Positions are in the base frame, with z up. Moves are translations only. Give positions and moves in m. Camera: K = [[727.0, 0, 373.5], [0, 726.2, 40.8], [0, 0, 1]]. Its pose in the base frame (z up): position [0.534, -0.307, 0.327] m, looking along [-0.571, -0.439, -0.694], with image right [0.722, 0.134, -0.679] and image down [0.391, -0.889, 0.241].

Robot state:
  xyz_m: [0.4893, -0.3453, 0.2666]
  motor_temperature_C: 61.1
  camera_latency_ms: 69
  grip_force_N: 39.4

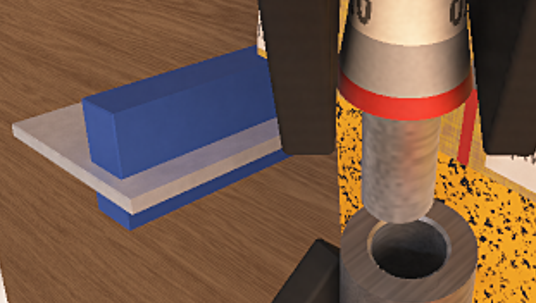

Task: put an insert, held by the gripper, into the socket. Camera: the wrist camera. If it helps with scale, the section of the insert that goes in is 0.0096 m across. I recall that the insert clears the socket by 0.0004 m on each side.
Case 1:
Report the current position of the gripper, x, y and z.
[0.4893, -0.3453, 0.2666]
